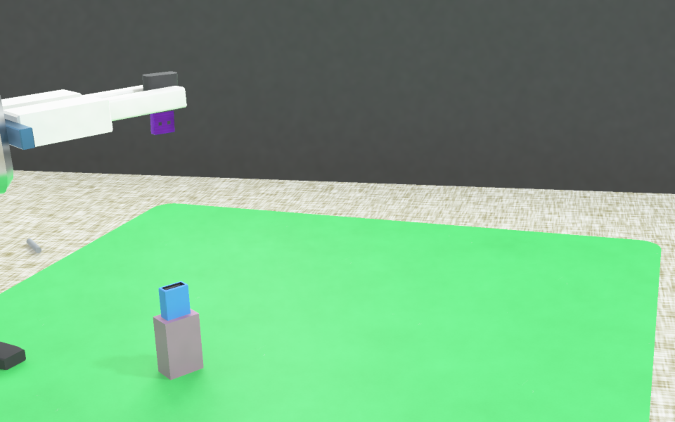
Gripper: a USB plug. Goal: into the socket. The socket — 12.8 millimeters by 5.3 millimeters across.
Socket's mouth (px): x=173, y=286
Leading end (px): x=163, y=132
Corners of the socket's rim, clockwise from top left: x=161, y=287, x=180, y=281, x=185, y=284, x=165, y=290
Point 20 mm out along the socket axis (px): x=170, y=252
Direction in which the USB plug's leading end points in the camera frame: [-0.01, 0.95, 0.31]
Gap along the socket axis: 89.6 mm
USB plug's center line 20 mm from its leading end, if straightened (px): x=159, y=95
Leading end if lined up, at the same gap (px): x=158, y=131

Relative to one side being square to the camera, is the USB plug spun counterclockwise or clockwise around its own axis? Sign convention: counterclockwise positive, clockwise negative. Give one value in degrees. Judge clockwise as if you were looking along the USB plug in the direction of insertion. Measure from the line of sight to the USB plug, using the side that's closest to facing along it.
+28

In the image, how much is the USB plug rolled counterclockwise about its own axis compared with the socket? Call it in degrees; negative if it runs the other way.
0

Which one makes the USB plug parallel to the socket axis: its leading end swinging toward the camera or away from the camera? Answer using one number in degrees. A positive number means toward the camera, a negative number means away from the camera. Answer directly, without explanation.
+1

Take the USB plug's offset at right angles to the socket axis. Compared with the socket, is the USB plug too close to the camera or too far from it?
Too close

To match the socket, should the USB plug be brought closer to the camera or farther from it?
Farther

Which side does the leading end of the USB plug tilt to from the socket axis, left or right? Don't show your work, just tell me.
Left

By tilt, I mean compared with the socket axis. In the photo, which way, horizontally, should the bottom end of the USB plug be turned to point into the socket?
Right
